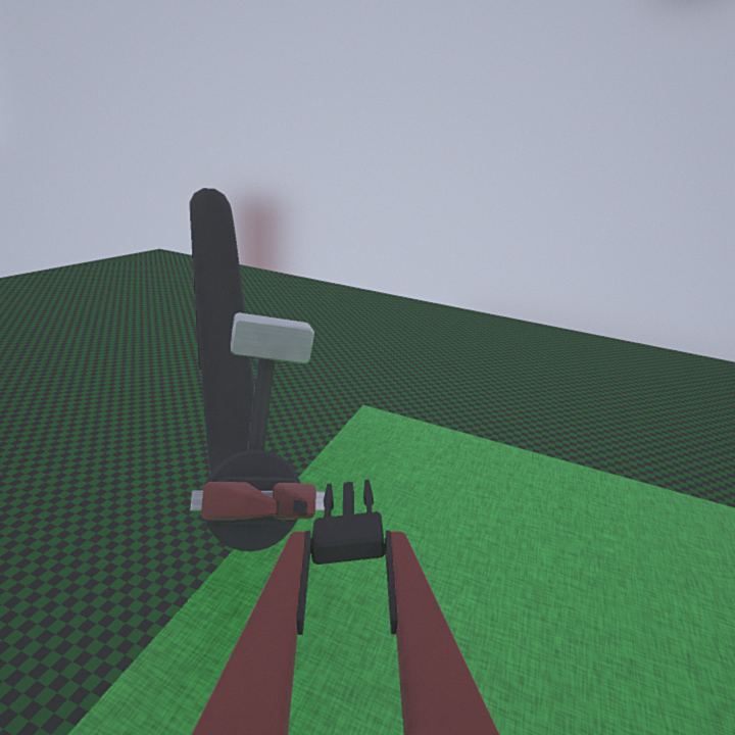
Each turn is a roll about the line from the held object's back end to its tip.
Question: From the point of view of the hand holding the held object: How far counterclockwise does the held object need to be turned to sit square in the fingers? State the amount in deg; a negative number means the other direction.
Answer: -7
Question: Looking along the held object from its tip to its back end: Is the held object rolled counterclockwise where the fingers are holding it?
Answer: No
